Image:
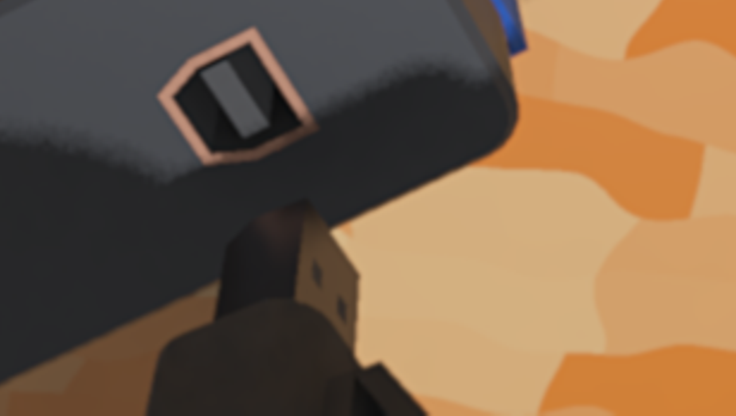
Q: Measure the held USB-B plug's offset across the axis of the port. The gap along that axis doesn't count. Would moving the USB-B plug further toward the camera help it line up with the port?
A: Yes
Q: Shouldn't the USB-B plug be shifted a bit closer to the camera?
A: Yes
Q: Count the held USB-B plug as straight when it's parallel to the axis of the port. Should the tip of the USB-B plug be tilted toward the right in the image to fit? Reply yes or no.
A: no
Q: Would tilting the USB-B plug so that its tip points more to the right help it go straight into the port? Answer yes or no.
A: no
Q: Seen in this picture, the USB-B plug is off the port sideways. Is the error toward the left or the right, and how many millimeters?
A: Toward the right, 5.3 mm
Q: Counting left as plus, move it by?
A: 5.3 mm
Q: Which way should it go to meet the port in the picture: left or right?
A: Left
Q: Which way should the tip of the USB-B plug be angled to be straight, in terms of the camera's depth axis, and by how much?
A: Away from the camera, 5.8°
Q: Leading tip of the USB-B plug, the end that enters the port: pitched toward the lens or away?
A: Toward the lens
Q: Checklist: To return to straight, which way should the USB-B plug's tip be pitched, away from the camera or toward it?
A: The tip should be pitched 5.8° away from the camera.
